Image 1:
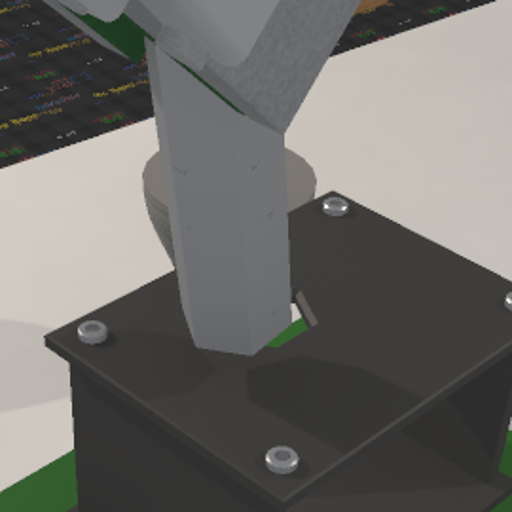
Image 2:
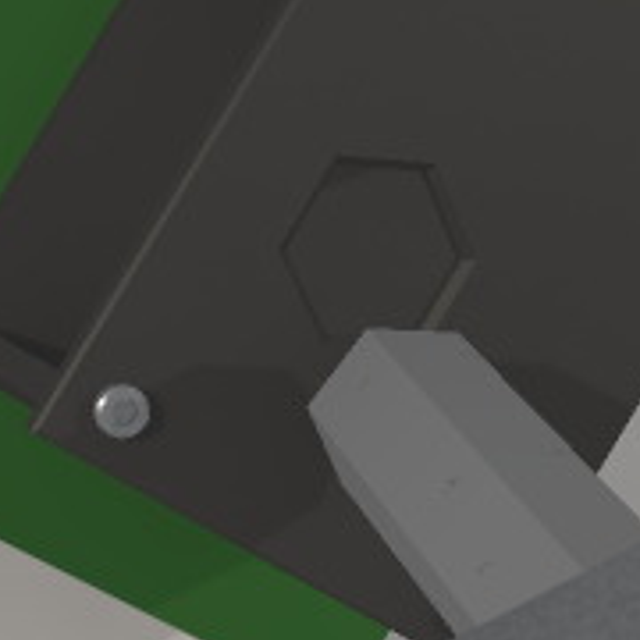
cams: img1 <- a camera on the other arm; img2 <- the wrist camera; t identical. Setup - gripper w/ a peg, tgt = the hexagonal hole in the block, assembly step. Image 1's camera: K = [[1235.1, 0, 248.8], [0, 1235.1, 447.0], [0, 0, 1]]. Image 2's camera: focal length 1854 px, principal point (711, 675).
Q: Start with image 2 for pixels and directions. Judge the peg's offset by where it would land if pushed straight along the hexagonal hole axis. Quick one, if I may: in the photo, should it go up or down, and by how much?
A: Up, 12 mm
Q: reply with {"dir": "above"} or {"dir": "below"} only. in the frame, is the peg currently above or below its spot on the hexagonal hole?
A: {"dir": "below"}
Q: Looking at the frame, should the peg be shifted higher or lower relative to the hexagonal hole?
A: Higher
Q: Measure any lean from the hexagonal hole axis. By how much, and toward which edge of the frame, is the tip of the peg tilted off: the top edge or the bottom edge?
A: 13° toward the top edge
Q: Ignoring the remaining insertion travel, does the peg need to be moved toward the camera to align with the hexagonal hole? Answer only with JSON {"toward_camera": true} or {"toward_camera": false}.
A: {"toward_camera": true}
